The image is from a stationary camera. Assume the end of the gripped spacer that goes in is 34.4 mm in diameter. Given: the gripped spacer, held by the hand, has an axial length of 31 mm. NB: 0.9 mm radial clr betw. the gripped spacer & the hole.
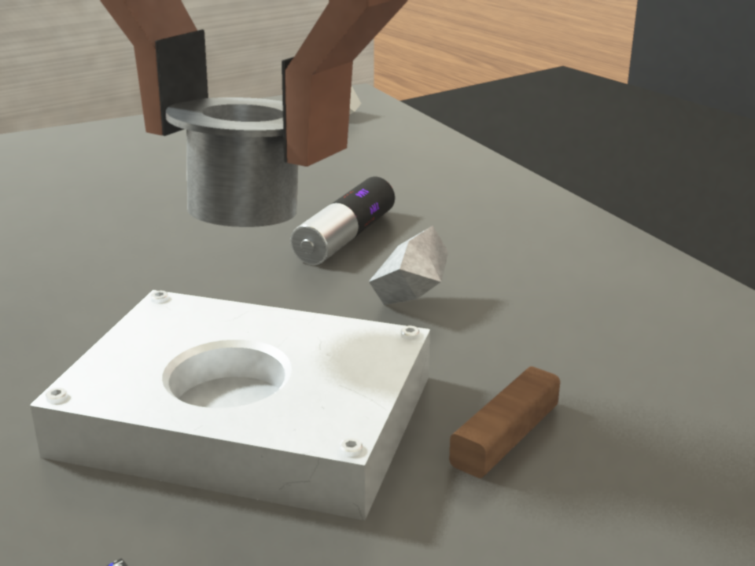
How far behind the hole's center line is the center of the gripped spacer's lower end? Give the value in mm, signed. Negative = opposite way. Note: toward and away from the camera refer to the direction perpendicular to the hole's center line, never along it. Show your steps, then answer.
Lower end at [242, 209], hole at [227, 371]
Gap along the axis ≈ 43.1 mm
Pushed straight in, it lands at [250, 328]
Its miss has a component of 41.4 px away from the viewer
Scale that way ≈ 1.57 px/mm
Offset = 41.4 / 1.57 = 26.4 mm
Final answer: 26.4

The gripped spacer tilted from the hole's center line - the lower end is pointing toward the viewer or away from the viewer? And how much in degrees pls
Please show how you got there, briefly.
If it were straight, the gripped spacer would be seen about 67° from end-on
It's seen about 72° from end-on
Its rear end leans 72 - 67 = 5° away from the viewer, so its lower end points toward the viewer
Final answer: 5° toward

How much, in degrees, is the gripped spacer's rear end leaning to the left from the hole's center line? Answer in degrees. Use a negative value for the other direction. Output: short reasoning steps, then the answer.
Lower end at [242, 209]
30 mm back along its center line: [243, 115]
If it were straight, that would be at [236, 118]
The difference has a component of 7.6 px to the right
At about 3.32 px/mm, that's 7.6 / 3.32 = 2.3 mm
Its rear end leans asin(2.3 / 30) = 4° that way, so its lower end points to the left
Final answer: -4

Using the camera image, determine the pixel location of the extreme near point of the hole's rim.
[228, 404]

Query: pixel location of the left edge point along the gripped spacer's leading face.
[187, 209]

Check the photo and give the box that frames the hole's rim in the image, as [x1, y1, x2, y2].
[168, 342, 285, 404]

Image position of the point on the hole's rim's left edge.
[168, 376]

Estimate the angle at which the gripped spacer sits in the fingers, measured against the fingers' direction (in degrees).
5

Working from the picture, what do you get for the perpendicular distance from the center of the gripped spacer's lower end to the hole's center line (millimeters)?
27.7
